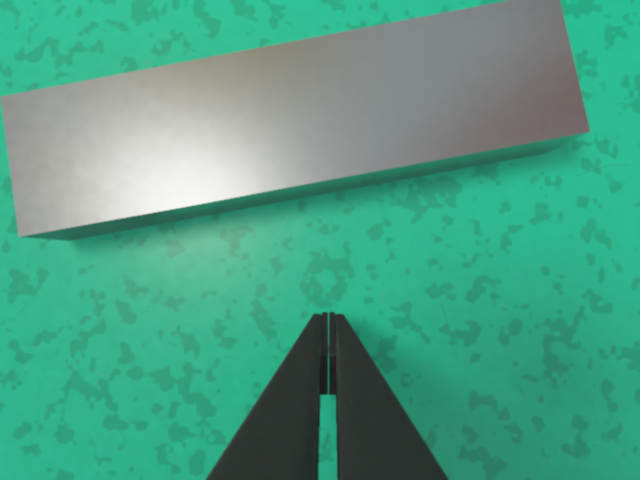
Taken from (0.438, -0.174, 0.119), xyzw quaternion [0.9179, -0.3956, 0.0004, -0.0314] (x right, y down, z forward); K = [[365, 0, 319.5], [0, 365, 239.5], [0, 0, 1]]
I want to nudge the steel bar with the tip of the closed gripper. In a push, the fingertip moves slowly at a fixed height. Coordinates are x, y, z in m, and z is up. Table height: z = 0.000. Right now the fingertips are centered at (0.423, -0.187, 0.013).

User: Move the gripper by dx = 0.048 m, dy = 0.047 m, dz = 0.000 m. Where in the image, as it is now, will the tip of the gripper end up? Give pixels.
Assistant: (324, 100)

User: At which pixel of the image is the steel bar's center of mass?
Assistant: (292, 126)

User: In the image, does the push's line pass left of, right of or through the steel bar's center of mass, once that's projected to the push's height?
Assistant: Right of it

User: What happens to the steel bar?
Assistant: It slides, and turns counterclockwise by about 20° (seen from above).
